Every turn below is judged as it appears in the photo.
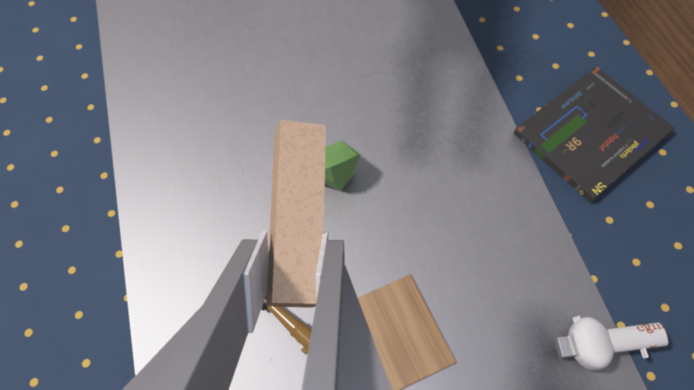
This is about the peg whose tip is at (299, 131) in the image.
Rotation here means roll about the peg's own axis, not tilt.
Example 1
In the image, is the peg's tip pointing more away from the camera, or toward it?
Away

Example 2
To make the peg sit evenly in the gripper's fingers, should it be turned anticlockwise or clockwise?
Anticlockwise
